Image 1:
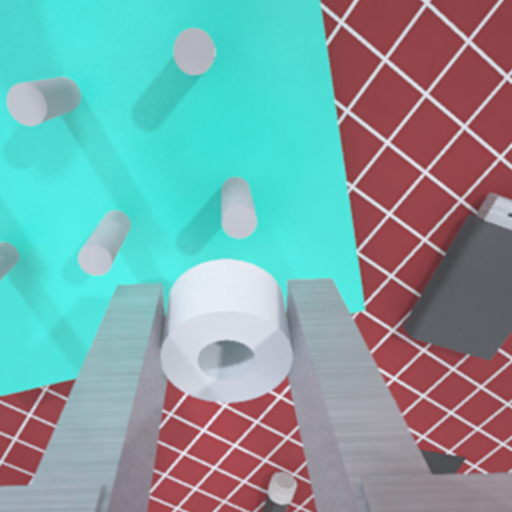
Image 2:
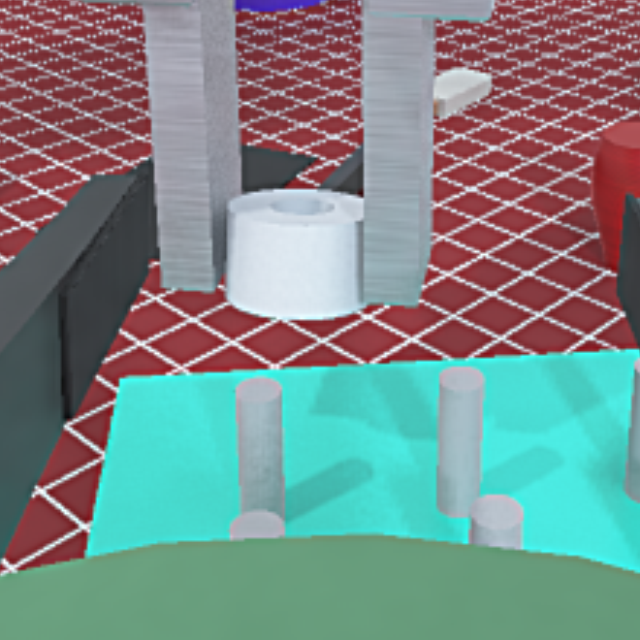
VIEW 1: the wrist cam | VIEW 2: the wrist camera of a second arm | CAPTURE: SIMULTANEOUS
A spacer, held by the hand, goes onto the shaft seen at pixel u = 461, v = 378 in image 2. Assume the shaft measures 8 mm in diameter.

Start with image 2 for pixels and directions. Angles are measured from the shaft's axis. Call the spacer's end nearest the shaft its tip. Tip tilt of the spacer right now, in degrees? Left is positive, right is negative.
+2°

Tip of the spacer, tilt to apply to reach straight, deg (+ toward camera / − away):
-11°

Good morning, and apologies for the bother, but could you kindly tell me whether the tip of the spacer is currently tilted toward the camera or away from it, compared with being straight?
Toward

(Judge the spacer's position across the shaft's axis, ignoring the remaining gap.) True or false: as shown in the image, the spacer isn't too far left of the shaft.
False

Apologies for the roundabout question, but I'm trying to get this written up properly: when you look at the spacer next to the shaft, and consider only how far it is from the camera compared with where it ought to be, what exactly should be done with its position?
Move it closer to the camera

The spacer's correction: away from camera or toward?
Toward the camera.

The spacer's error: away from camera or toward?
Away from the camera.
